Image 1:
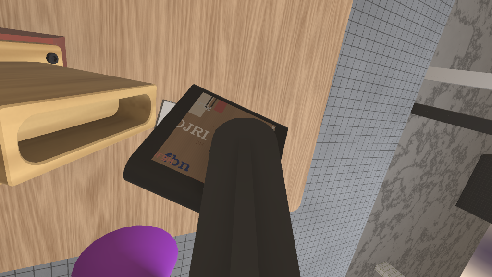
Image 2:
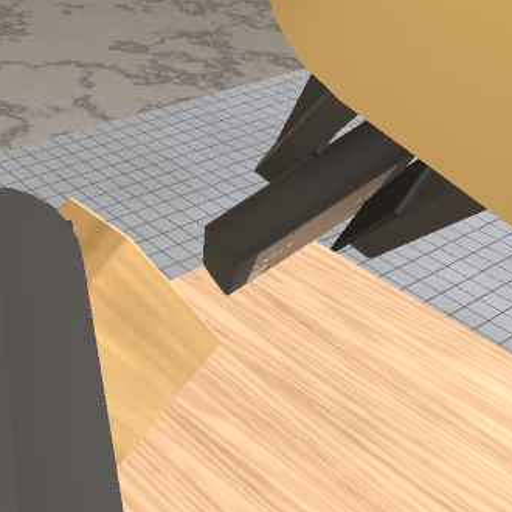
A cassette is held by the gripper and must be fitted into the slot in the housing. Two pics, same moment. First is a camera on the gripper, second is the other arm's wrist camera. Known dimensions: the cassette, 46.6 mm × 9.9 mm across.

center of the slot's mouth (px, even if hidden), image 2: (152, 274)
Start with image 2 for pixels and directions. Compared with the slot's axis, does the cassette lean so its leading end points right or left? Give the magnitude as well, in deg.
left, 17 deg
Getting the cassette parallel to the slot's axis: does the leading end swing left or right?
right
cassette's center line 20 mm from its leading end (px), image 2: (298, 211)
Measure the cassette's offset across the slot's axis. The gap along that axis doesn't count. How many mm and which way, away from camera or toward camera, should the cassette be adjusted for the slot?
11 mm toward the camera.
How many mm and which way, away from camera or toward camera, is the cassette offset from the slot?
11 mm away from the camera.
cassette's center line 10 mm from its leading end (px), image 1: (192, 137)
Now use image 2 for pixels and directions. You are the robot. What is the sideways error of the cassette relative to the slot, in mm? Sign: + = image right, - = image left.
+9 mm
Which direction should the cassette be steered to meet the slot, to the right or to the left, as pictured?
It should be steered to the left.
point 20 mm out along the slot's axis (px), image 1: (169, 134)
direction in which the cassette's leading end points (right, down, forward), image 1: [-0.91, -0.42, -0.04]
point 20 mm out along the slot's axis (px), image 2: (216, 198)
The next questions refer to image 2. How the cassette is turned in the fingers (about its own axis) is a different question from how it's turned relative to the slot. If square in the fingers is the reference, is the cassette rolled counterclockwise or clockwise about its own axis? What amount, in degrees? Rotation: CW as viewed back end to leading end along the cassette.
clockwise, 11 deg
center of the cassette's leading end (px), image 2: (217, 264)
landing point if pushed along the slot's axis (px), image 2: (183, 305)
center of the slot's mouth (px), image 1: (106, 120)
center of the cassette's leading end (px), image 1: (165, 124)
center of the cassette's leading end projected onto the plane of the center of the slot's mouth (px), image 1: (135, 118)
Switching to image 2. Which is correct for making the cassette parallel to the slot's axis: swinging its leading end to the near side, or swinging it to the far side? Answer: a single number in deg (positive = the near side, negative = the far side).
2
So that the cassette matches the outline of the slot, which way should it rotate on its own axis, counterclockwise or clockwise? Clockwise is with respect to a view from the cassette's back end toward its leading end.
clockwise
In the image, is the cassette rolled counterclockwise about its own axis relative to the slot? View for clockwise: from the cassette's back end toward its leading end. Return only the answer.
yes
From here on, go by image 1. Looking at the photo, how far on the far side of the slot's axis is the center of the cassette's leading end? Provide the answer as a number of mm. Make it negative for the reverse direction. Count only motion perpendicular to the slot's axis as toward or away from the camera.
14
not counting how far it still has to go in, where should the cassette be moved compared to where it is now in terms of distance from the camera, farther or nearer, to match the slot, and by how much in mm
nearer, 14 mm
